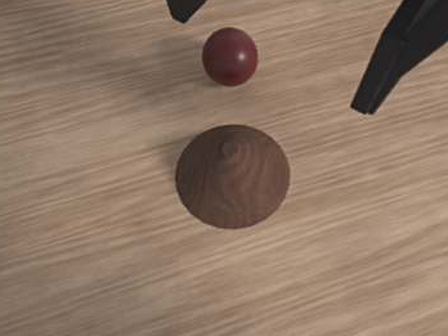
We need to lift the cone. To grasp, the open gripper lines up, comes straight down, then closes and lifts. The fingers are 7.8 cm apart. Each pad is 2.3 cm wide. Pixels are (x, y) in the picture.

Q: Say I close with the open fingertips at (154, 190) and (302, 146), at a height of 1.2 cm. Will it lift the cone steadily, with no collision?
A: No
